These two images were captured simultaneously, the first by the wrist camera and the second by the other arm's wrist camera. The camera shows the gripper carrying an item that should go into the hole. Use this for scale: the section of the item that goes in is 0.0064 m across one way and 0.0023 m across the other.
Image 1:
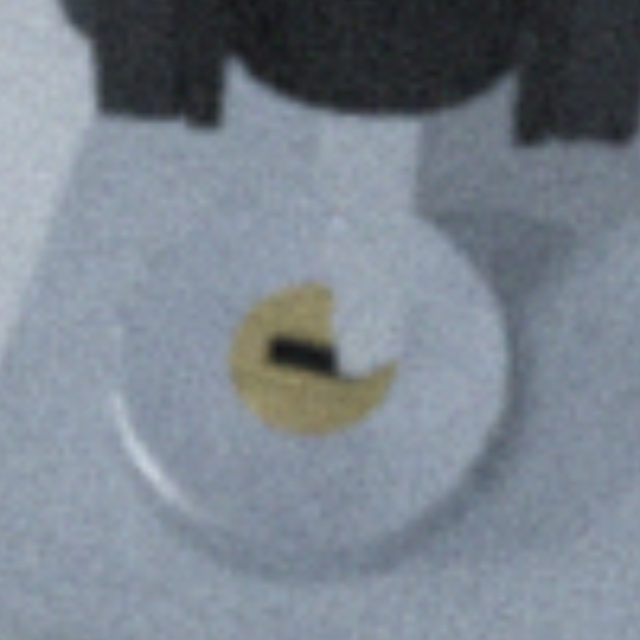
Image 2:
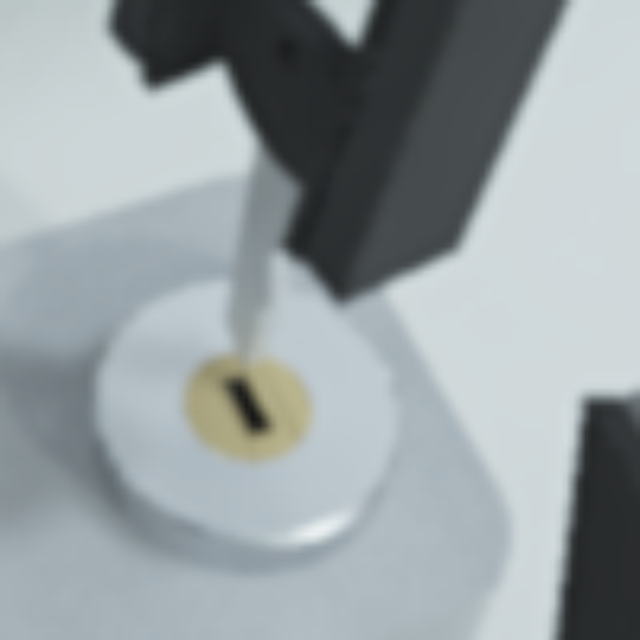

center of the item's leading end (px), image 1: [352, 360]
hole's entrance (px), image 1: [312, 357]
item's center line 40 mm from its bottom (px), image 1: [374, 33]
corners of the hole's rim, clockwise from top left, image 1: [272, 332], [362, 351], [353, 383], [263, 363]
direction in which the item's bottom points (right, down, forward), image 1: [-0.11, 0.69, 0.71]
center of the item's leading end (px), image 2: [250, 355]
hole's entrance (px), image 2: [247, 405]
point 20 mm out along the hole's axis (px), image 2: [274, 290]
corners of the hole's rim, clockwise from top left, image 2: [219, 381], [244, 373], [276, 430], [250, 439]
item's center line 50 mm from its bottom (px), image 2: [311, 34]
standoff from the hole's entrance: 3.4 mm
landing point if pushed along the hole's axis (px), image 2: [246, 374]
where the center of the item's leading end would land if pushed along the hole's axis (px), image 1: [350, 384]

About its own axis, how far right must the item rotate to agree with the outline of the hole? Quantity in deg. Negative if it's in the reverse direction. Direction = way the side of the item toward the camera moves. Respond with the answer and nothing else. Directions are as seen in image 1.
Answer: -11

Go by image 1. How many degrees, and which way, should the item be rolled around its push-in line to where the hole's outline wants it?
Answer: 11° clockwise.

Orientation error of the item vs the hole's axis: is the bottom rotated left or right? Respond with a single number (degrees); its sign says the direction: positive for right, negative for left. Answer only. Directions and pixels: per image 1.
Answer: 0

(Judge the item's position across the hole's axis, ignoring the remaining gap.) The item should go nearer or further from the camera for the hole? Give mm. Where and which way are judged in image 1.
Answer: Further, 2.0 mm.

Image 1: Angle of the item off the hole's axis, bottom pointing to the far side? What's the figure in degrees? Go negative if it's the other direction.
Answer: -1

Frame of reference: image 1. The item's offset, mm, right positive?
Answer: 2.9 mm

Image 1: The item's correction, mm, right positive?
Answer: -2.9 mm
